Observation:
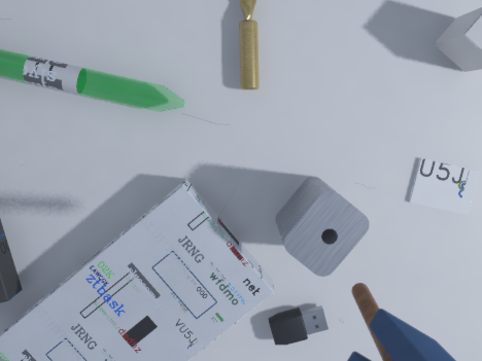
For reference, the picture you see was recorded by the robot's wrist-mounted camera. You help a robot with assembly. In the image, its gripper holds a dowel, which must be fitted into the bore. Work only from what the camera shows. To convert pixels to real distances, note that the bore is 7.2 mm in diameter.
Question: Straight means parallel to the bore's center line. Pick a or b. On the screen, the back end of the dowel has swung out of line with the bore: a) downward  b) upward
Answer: a
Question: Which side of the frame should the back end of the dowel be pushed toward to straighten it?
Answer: Right
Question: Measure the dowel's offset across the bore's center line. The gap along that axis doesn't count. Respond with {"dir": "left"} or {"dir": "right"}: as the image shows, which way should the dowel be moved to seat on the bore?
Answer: {"dir": "left"}
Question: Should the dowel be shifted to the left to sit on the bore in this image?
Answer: Yes
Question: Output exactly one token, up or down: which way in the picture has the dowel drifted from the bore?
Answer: down
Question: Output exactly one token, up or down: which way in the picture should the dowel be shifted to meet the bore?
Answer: up
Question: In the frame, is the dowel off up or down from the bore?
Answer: down
